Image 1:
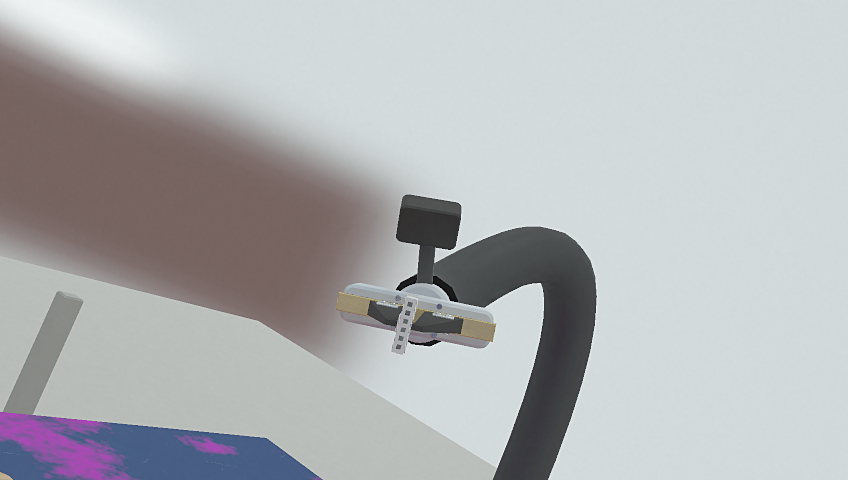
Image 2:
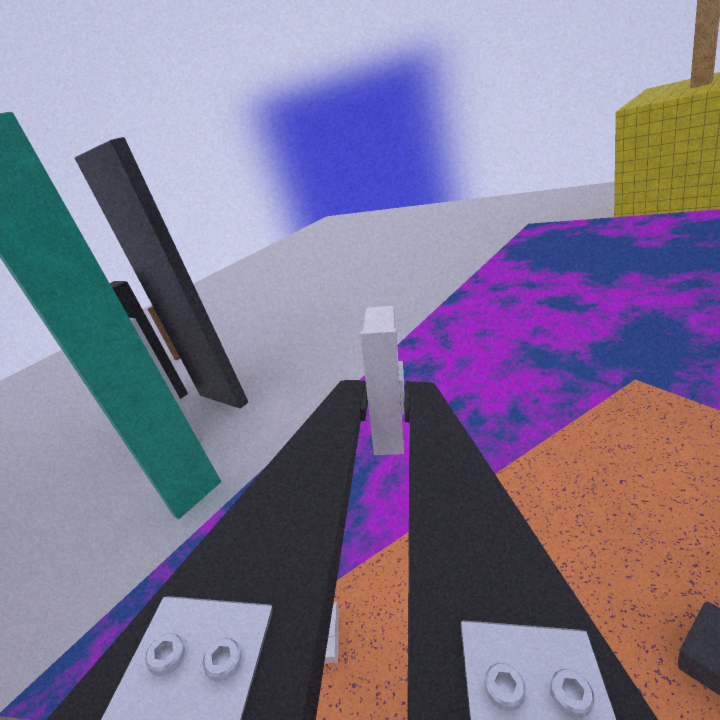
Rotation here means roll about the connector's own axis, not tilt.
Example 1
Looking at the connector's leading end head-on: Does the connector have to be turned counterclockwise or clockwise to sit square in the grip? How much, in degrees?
counterclockwise, 4°
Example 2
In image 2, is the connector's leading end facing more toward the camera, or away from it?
away
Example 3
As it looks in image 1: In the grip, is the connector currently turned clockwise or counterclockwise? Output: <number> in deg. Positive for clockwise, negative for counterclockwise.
4
